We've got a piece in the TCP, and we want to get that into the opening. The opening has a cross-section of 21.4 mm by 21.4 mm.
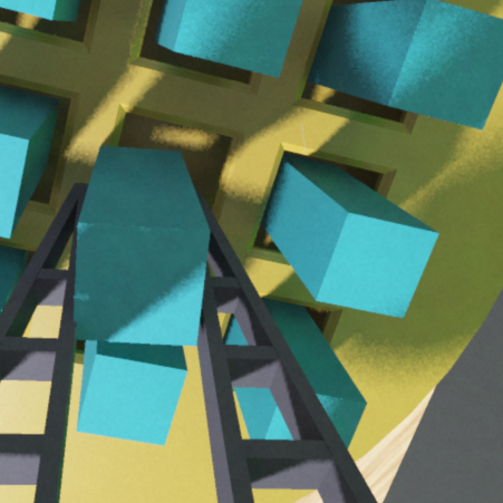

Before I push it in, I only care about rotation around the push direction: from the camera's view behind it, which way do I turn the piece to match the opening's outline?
Clockwise
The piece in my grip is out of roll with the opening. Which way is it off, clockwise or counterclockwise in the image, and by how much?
Counterclockwise, by 9°.
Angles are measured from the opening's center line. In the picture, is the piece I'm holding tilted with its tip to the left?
No
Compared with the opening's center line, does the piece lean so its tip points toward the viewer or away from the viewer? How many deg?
Away, 1°
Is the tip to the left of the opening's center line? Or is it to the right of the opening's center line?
Left
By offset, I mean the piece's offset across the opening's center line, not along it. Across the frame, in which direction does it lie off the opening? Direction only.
left
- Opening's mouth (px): (166, 179)
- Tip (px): (137, 186)
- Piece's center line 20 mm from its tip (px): (138, 224)
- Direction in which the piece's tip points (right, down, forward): [-0.03, -0.26, 0.96]
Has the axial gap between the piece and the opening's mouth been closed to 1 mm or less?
Yes
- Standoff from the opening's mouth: 0.4 mm
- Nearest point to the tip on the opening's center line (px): (167, 179)
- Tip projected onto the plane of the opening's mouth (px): (137, 186)
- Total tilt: 2°
